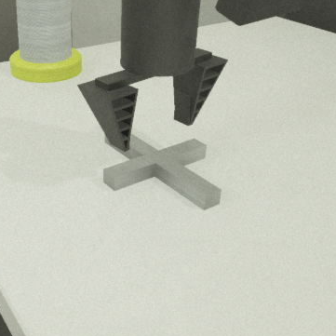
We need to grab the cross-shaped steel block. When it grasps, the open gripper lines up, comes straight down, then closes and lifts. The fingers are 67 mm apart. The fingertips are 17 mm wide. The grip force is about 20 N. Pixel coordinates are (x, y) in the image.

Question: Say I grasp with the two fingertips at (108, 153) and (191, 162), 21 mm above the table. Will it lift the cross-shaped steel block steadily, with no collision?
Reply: No
